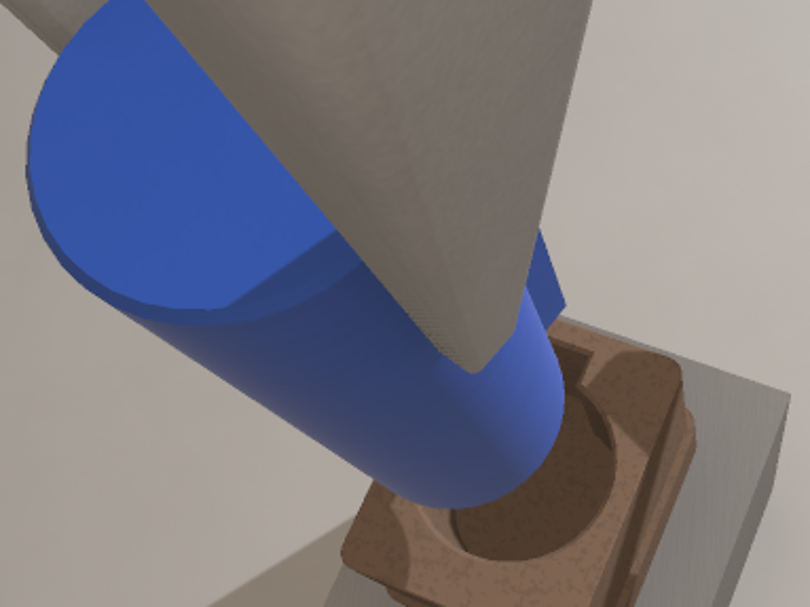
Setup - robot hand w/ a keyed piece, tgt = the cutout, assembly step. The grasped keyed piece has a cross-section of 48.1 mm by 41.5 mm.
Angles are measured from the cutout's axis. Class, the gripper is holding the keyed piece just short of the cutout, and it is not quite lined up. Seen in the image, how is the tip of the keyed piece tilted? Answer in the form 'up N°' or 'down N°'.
up 3°

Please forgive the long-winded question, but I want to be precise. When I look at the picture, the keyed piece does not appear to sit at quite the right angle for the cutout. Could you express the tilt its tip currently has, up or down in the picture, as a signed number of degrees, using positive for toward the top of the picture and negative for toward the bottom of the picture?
+3°

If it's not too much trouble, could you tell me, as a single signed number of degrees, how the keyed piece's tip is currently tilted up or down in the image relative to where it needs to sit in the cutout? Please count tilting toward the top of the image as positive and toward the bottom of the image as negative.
+3°

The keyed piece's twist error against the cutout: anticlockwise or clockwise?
The twist error is clockwise.

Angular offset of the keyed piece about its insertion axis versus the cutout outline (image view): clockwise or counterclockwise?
clockwise

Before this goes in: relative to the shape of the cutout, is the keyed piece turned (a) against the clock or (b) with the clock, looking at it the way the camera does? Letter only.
b

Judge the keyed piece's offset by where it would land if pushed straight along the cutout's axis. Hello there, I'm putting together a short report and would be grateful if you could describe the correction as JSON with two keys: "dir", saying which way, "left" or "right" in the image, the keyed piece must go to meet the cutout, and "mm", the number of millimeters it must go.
{"dir": "right", "mm": 5.7}

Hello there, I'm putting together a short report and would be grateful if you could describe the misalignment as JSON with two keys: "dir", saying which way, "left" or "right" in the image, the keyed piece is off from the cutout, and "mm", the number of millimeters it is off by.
{"dir": "left", "mm": 5.7}

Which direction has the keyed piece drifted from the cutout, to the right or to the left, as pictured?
It has drifted to the left.

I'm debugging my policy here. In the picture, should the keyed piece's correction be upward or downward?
Downward
